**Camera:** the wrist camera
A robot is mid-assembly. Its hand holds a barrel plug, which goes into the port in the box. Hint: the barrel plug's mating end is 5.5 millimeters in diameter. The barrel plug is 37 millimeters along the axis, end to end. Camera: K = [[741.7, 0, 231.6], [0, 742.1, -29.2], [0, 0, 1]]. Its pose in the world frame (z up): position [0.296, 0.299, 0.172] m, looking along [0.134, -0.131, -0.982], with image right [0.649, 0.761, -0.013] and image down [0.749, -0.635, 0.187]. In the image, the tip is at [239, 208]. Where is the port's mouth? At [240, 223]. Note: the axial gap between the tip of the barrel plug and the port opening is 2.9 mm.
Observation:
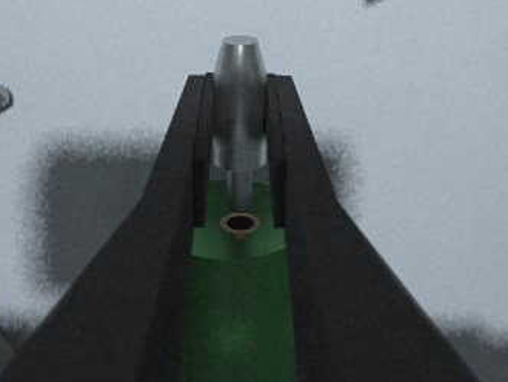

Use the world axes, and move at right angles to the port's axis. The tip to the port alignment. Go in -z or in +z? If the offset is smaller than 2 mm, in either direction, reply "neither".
neither
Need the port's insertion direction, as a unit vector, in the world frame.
[0.76, -0.65, 0.00]
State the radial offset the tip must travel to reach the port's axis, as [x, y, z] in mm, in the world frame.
[0.2, 0.2, 0.8]
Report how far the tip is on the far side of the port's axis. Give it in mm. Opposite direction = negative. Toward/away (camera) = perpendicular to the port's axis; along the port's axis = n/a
1
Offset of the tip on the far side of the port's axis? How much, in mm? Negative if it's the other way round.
1
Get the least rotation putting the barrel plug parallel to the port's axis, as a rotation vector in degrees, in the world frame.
[0, 0, 0]
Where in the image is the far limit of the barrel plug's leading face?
[239, 204]
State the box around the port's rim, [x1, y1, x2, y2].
[226, 216, 254, 230]
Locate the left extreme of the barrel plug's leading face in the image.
[230, 208]
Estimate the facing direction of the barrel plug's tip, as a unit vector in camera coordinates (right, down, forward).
[0.00, 0.98, 0.19]
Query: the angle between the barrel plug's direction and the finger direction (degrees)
90.0°
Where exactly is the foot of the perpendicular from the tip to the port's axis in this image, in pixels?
[240, 210]
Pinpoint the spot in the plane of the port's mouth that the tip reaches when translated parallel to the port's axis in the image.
[239, 221]
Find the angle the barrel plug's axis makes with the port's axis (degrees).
0.0°
